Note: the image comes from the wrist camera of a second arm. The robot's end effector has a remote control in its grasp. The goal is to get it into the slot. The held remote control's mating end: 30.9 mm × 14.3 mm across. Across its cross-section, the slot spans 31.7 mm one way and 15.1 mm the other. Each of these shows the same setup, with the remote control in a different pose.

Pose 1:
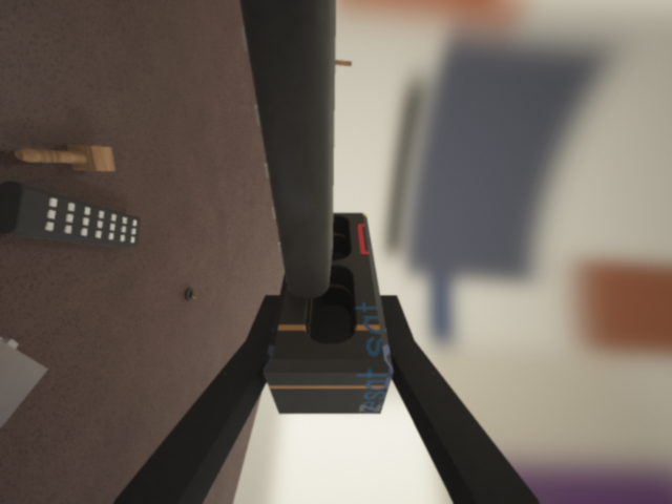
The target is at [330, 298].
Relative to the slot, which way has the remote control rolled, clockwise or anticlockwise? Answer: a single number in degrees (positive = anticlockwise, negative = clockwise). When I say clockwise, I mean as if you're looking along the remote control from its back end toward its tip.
-3.1

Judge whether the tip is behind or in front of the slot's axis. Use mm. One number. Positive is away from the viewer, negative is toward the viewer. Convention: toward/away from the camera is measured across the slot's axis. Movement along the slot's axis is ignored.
15.6

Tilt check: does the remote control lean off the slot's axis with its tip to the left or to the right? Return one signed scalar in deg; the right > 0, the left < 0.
-0.9

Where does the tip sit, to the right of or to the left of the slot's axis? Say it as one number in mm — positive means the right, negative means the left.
-6.0

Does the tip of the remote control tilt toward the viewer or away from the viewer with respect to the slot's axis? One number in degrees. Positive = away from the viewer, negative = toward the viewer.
2.6
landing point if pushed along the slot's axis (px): [311, 266]

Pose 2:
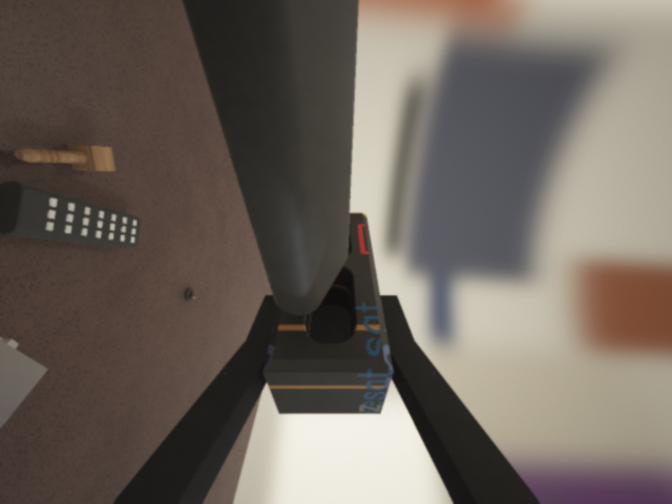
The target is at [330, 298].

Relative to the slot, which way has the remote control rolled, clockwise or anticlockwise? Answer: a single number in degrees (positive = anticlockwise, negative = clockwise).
-25.3

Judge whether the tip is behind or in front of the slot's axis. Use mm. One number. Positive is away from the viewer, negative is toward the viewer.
3.9

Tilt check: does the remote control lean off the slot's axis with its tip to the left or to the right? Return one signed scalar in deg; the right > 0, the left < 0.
0.6

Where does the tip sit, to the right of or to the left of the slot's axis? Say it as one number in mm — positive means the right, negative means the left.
-5.1

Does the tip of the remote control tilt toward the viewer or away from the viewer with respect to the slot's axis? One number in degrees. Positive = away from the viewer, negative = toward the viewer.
5.9
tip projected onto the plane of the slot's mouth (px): [315, 290]

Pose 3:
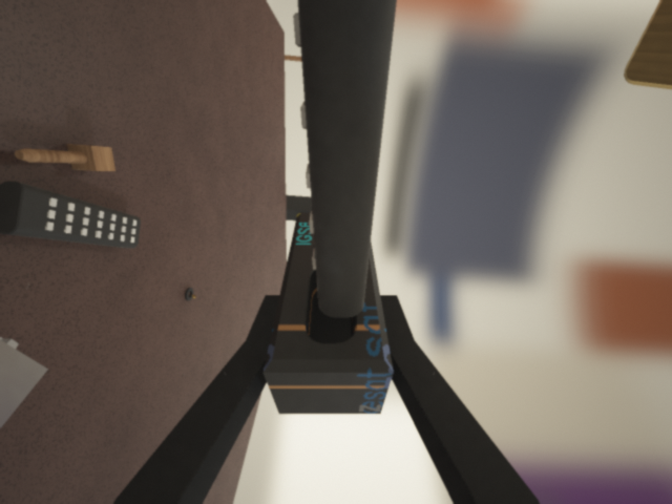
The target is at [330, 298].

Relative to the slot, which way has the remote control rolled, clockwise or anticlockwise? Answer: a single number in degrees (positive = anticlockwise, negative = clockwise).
0.2

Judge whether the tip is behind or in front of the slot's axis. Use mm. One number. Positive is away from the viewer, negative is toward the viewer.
6.0

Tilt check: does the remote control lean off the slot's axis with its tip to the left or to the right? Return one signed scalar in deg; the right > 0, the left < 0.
0.0

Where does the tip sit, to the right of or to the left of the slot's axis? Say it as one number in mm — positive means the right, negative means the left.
3.2

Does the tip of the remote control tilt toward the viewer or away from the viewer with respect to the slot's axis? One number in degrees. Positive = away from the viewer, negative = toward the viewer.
0.0
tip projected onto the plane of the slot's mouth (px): [340, 284]
